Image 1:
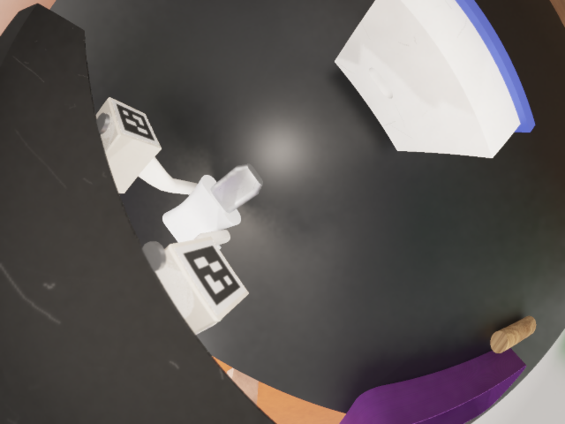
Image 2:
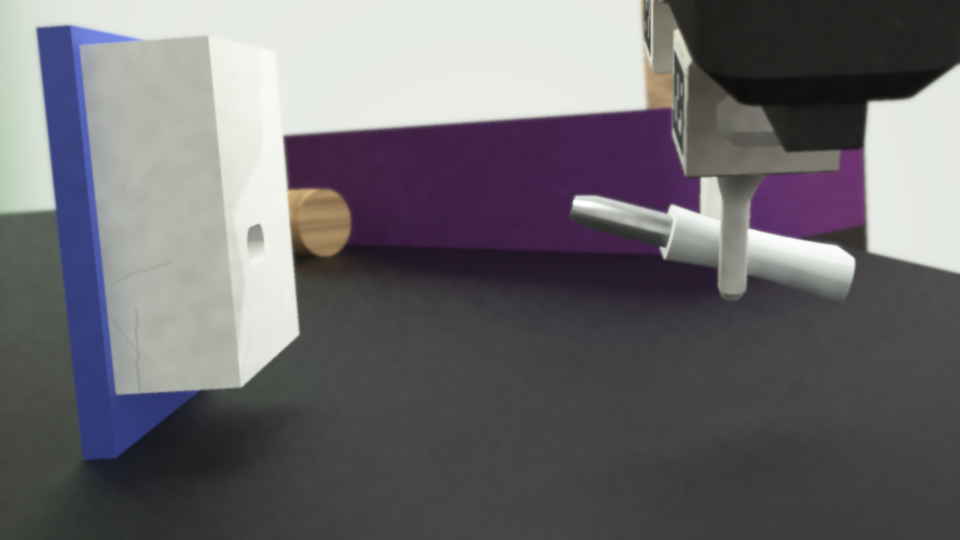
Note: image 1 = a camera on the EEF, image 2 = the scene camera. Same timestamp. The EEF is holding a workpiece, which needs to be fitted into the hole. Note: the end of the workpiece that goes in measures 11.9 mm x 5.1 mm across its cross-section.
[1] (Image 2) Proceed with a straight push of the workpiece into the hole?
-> No. Tilt the workpiece's tail end 18° up in the image, pivoting on its leading end. Twist it 2° clockwise, as seen from its tail end. Shift the workpiece 2.9 mm down in the image. Then push it straight in.

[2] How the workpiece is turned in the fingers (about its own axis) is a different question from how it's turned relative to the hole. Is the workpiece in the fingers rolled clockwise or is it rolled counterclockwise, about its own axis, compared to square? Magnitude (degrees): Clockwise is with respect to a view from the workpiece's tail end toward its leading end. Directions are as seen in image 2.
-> 17° clockwise
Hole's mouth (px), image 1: (380, 83)
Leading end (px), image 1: (255, 174)
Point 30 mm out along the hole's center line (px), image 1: (317, 126)
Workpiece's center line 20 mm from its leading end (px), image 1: (216, 203)
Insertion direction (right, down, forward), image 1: [0.79, -0.60, -0.15]
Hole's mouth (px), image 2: (256, 244)
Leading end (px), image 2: (572, 207)
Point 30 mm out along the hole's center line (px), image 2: (425, 233)
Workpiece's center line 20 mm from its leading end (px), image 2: (685, 235)
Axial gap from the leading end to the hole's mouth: 56.0 mm
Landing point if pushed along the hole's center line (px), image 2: (254, 227)
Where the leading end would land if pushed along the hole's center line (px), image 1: (384, 80)

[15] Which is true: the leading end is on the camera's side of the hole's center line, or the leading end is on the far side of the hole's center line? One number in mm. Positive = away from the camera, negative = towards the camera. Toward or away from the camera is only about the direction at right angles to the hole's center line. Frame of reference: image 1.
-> -2.9

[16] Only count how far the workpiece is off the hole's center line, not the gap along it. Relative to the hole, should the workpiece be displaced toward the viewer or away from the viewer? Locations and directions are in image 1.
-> Away from the viewer
